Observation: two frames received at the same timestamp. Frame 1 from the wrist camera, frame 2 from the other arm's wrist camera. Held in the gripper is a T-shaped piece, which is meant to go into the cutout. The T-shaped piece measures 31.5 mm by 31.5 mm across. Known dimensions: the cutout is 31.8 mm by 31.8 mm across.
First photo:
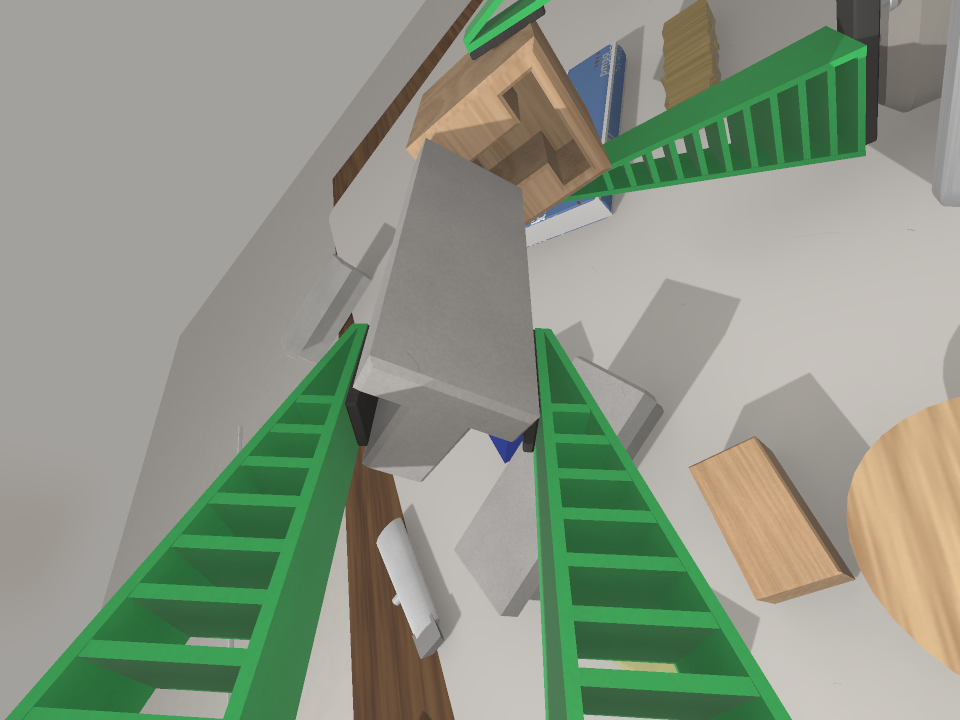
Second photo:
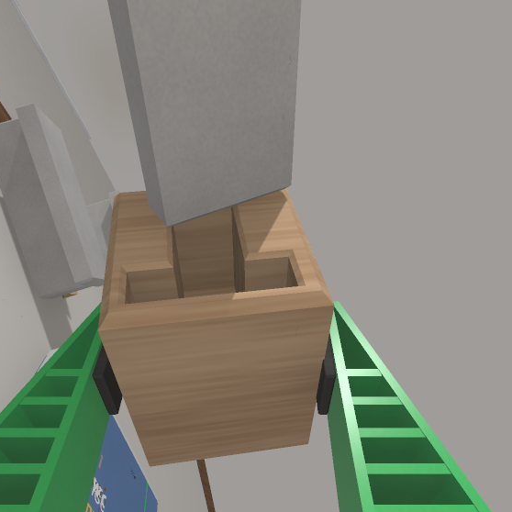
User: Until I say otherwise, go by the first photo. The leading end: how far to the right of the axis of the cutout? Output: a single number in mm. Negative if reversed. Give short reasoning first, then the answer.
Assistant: Leading end at x=452, y=206, cutout at x=515, y=159
Gap along the axis ≈ 0.5 mm
Pushed straight in, it lands at x=452, y=205
Its miss has a component of 62.2 px left
Scale that way ≈ 3.31 px/mm
Offset = 62.2 / 3.31 = 18.8 mm
=> -18.8
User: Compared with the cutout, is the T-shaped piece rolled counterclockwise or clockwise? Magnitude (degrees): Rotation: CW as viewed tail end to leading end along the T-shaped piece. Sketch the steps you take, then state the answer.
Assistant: Across its leading end, its midline runs from x=409, y=185 to x=492, y=226
Matched to the cutout, that would run from x=420, y=170 to x=480, y=238
So it's rolled about 24° counterclockwise
=> 24° counterclockwise
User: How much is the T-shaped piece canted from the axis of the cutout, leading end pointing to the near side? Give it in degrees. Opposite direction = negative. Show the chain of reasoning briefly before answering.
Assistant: Leading end at x=452, y=206
50 mm back along its center line: x=438, y=310
If it were straight, that would be at x=440, y=307
The difference has a component of 3.2 px to the far side
At about 3.27 px/mm, that's 3.2 / 3.27 = 1.0 mm
Its tail end leans asin(1.0 / 50) = 1° that way, so its leading end points to the near side
=> +1
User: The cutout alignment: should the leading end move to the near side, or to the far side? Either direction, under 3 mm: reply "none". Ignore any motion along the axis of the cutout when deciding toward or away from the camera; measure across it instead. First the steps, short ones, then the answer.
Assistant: The first photo: leading end at x=452, y=206, cutout at x=515, y=159
The second photo: leading end at x=199, y=181, cutout at x=206, y=240
Let g be the gap along the axis, d the offset away from the first photo's camera, and s the offset to the right in the first photo
s ≈ -18.8 mm
In the first photo it looks 10.7 mm out along the axis: 0.38 g + 0.91 d + 0.15 s = 10.7
In the second photo it looks 14.0 mm out along the axis: 0.82 g + 0.35 d - 0.45 s = 14.0
Solving: g = 0.5 mm, d = 14.6 mm
=> Near side
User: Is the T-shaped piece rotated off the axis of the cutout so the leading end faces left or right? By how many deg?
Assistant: 1° right
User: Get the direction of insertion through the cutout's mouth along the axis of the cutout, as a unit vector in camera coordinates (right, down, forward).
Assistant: [0.03, -0.71, 0.70]
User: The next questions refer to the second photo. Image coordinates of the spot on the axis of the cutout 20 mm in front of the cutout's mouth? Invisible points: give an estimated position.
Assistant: x=197, y=142
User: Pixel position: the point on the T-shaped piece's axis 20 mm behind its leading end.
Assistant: x=190, y=90
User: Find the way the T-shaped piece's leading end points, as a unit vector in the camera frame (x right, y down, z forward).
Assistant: [0.01, 0.70, 0.72]
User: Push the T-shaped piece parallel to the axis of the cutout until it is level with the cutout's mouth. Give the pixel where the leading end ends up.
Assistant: x=199, y=182
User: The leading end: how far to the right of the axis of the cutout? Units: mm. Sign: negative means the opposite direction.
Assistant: -0.2
